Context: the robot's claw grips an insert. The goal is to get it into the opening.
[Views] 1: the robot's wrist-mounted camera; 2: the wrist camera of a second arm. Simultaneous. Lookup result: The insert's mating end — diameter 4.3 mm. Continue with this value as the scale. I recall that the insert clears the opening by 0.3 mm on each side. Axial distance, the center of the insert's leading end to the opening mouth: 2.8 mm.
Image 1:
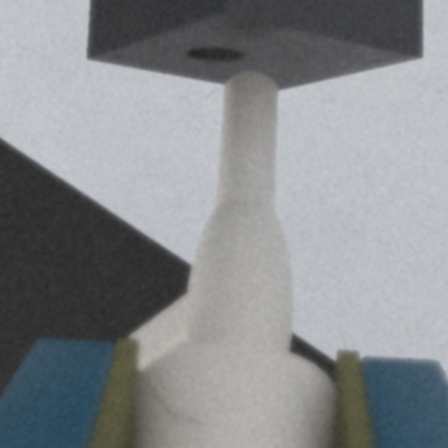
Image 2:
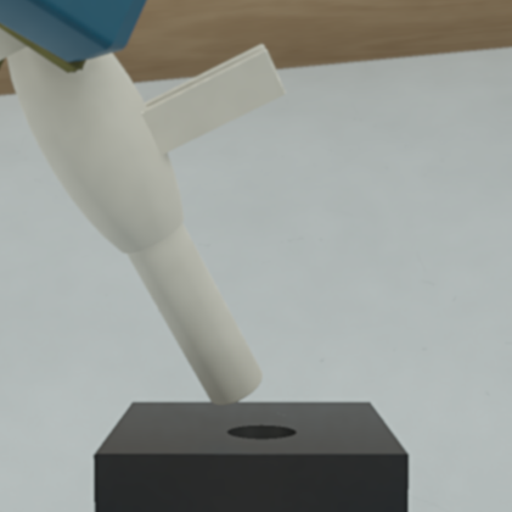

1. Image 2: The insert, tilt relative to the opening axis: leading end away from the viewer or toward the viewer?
away
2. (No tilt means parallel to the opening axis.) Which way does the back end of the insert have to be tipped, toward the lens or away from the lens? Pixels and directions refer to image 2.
Away from the lens
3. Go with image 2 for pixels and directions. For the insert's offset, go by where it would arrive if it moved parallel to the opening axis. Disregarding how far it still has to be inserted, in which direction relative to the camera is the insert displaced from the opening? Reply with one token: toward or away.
away
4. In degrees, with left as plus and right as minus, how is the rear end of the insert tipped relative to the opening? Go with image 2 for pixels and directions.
+25°
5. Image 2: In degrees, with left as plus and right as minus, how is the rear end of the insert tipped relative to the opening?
+25°
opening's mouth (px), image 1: (216, 54)
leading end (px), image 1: (251, 89)
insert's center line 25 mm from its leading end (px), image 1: (237, 366)
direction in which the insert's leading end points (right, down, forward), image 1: [0.05, -0.70, 0.71]
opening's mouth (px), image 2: (261, 431)
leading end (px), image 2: (236, 387)
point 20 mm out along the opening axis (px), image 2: (262, 140)
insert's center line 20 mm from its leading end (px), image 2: (100, 139)
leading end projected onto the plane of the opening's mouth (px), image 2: (236, 425)
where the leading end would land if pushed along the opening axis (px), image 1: (252, 55)
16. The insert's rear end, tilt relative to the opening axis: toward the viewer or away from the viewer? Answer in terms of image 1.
toward
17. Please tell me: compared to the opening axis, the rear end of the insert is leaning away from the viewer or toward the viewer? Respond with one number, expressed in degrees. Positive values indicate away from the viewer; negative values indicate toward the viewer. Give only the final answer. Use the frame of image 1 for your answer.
-33
